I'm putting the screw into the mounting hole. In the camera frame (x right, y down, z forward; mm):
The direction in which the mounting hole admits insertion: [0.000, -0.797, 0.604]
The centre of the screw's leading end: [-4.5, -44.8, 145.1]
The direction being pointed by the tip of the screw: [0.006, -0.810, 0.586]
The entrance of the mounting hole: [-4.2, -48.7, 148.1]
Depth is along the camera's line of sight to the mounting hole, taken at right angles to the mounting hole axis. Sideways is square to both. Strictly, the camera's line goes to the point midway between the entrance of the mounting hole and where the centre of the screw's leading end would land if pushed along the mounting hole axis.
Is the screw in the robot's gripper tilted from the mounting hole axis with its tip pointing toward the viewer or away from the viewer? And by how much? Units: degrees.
1.3° toward
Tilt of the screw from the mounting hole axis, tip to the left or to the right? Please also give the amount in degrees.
0.2° right
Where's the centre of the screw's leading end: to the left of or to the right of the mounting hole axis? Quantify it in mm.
0.3 mm left
